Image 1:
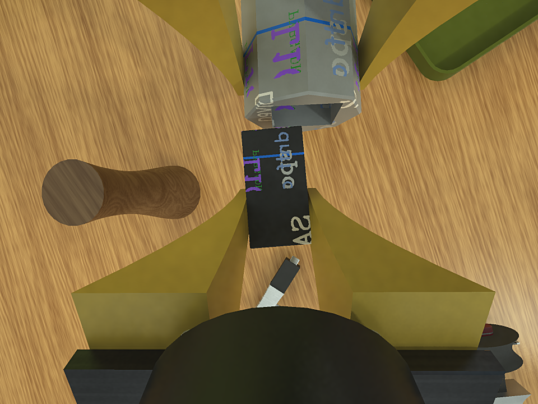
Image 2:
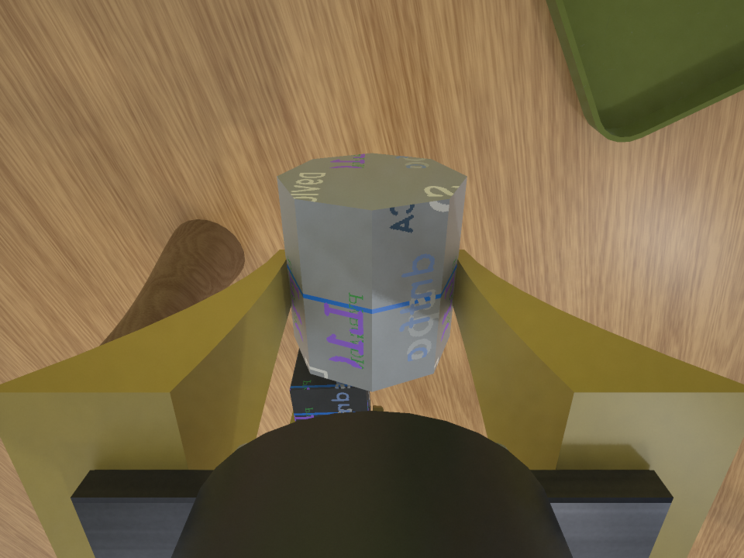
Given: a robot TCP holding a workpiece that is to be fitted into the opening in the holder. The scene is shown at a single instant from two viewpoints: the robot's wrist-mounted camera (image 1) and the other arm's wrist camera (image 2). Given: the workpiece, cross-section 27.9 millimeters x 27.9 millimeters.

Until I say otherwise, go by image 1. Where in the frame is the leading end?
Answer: (271, 136)
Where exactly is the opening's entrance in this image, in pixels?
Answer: (304, 116)
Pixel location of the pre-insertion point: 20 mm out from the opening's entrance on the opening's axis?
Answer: (305, 155)
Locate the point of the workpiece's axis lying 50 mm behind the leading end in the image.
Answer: (280, 235)
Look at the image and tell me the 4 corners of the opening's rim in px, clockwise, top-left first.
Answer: (271, 106), (343, 102), (331, 124), (272, 127)
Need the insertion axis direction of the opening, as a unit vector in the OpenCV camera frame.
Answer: [-0.04, -1.00, 0.06]
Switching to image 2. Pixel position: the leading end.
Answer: (330, 362)
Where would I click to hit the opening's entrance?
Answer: (373, 338)
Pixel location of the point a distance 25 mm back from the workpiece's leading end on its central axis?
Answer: (335, 408)
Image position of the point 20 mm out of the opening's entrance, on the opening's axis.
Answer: (373, 378)
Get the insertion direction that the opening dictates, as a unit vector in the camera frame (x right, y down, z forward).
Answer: [0.00, -0.87, -0.49]
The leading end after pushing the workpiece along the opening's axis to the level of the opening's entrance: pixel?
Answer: (329, 342)
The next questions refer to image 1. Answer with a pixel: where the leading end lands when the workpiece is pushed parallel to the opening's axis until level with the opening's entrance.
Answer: (271, 116)
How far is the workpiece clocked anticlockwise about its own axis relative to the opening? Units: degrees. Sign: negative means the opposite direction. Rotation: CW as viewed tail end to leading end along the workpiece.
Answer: 0
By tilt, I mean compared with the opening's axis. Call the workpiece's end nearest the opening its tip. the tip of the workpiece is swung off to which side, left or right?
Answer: left
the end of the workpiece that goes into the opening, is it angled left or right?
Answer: left
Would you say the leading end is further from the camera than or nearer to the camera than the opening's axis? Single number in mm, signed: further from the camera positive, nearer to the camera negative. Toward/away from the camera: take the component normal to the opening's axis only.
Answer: -3
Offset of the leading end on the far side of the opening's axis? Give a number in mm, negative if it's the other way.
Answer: -3
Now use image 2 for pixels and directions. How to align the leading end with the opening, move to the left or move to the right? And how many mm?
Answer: Right, 17 mm
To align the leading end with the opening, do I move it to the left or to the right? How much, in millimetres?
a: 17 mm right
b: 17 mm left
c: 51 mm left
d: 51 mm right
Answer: a
